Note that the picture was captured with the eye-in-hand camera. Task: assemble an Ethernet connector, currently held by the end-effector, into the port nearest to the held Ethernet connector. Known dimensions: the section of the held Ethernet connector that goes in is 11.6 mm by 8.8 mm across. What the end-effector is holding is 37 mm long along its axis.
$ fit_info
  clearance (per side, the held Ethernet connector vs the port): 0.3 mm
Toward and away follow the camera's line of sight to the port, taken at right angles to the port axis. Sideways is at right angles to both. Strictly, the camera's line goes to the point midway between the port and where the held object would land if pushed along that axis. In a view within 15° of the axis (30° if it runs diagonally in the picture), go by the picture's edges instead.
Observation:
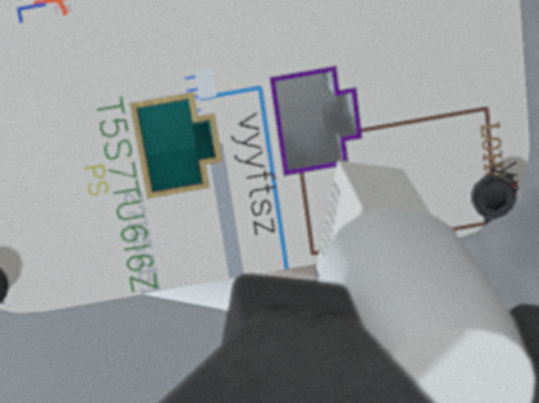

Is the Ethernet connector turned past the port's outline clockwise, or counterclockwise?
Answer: clockwise
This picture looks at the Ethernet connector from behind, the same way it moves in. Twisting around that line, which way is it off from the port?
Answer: Clockwise.
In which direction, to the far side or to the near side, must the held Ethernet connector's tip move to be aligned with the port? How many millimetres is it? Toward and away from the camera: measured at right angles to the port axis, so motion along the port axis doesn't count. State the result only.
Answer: far side, 3.1 mm
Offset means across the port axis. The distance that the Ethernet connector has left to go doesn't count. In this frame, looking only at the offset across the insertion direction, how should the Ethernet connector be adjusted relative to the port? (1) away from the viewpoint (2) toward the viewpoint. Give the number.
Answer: 1
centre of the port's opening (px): [309, 121]
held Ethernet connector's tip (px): [358, 217]
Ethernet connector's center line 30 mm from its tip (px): [428, 358]
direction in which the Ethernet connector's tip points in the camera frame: [-0.06, -0.37, 0.93]
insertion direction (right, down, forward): [-0.06, -0.37, 0.93]
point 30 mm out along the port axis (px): [351, 206]
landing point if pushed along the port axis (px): [300, 100]
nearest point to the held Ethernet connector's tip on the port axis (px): [369, 243]
